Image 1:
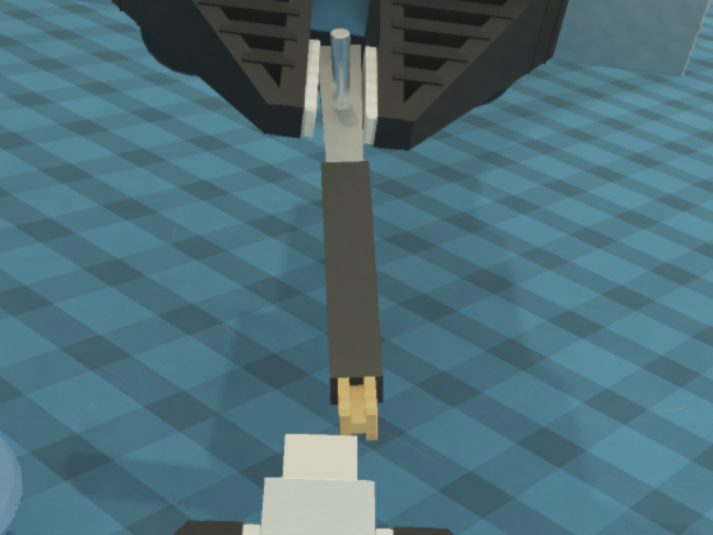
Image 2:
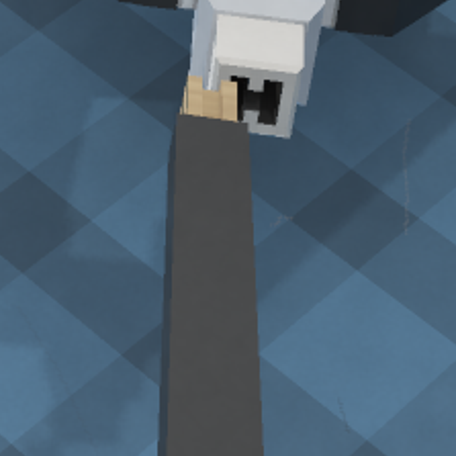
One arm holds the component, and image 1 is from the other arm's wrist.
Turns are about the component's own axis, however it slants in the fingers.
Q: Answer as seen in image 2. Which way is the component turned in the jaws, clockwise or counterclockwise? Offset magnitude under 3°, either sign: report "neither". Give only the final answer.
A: clockwise
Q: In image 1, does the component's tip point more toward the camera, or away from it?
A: toward
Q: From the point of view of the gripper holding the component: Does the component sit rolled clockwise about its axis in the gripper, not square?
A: yes
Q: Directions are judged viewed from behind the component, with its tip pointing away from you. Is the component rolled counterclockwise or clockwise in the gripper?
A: clockwise
